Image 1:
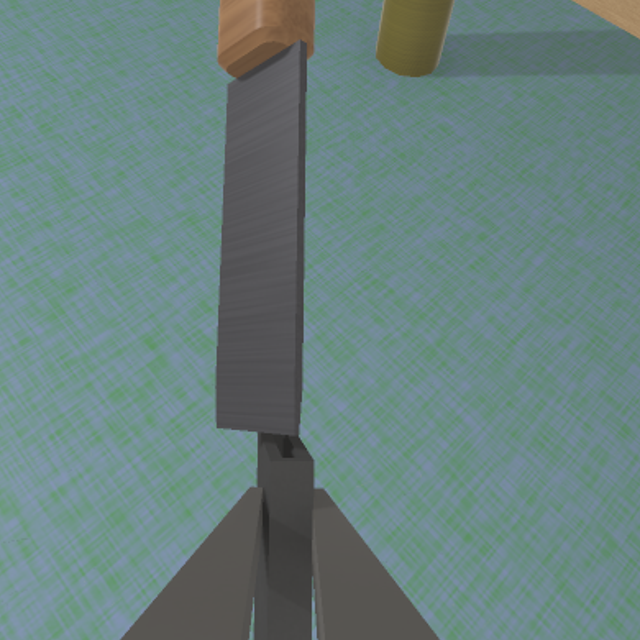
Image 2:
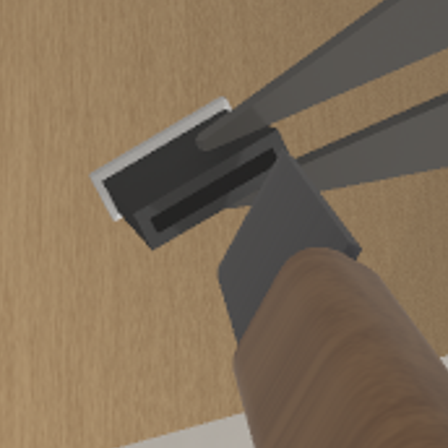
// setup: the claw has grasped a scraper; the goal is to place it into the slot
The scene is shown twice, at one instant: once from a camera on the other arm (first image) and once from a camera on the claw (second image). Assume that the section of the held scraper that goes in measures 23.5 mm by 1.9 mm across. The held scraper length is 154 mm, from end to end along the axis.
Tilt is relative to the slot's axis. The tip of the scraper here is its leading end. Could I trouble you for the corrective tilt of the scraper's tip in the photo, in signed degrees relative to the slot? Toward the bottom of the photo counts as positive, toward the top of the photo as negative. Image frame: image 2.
+3°
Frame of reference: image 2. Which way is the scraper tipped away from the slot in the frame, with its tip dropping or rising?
rising
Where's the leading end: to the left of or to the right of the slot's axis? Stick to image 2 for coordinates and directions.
Right
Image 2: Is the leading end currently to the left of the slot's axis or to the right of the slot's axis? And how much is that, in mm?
Right, 6.2 mm
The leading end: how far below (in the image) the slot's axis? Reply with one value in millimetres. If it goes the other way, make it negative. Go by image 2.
3.2
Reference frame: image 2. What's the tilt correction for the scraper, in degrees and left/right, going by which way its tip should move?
7° left
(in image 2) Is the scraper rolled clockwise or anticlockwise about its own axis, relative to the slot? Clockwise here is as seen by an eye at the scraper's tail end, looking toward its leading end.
Anticlockwise
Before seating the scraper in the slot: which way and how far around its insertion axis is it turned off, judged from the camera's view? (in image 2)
counterclockwise 35°
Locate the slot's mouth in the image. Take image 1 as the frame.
[282, 441]
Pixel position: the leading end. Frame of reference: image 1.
[254, 431]
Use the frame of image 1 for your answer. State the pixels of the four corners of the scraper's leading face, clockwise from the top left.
[216, 428], [220, 427], [299, 435], [294, 435]
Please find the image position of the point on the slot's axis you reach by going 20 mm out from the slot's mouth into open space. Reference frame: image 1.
[284, 337]
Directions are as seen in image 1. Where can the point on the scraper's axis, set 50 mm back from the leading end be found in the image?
[261, 175]
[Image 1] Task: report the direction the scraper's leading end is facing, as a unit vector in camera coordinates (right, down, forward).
[-0.02, 0.98, -0.19]
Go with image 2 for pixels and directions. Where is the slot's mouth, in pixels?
[214, 190]
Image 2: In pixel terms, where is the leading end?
[251, 211]
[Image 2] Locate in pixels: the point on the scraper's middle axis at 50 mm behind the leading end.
[284, 281]
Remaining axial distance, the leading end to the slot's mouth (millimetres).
2.8 mm
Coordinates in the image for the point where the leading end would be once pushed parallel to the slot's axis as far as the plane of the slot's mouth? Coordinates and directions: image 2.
[247, 208]
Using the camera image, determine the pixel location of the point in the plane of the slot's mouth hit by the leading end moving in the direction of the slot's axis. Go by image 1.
[254, 446]
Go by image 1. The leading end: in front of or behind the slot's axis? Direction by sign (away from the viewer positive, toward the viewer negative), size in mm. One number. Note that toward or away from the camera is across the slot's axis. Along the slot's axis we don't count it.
-4.4
